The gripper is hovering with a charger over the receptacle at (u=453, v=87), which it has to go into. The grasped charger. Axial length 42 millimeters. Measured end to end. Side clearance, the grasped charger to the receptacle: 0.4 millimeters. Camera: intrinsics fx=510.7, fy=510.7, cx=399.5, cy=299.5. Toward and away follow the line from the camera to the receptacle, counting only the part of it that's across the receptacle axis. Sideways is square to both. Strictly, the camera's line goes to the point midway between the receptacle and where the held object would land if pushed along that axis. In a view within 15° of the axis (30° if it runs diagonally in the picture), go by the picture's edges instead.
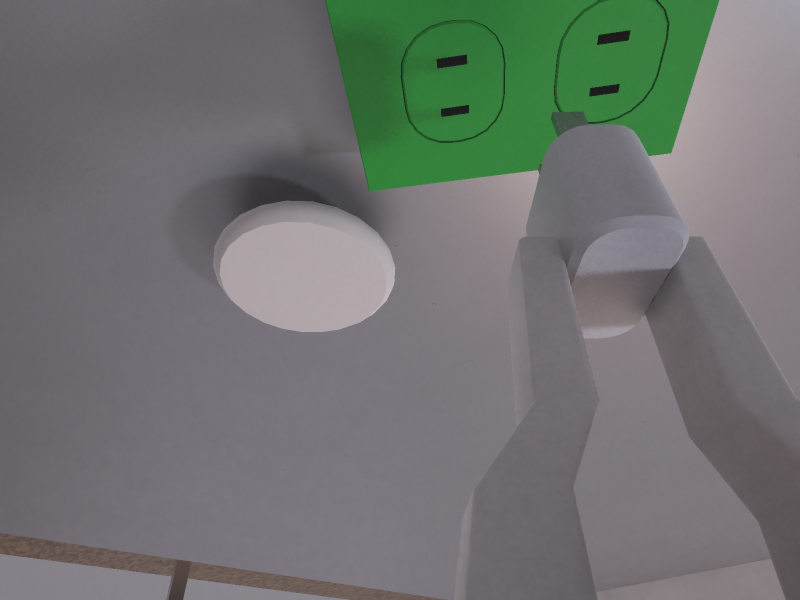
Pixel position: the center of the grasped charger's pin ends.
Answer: (559, 141)
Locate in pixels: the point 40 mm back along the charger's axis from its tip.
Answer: (610, 280)
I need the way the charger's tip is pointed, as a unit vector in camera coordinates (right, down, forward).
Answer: [-0.02, -0.77, 0.63]
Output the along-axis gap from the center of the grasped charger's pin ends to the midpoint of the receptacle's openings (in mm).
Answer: 23.6 mm
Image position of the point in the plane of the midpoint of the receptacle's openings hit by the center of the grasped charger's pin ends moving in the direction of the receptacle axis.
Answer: (537, 86)
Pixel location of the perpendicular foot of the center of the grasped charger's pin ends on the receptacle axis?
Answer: (463, 142)
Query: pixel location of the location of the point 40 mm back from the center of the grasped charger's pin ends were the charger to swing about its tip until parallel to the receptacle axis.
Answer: (612, 279)
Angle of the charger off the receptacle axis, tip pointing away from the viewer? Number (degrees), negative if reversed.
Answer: 0
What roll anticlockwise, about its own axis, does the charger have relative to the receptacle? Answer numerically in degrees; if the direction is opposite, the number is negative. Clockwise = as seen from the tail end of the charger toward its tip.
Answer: -8
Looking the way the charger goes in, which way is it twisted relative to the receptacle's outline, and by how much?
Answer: Clockwise, 8°
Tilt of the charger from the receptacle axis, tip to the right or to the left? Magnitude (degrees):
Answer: 0°
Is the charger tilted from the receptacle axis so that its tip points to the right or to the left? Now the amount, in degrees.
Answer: 0°
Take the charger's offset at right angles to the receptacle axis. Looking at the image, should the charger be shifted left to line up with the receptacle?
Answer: Yes
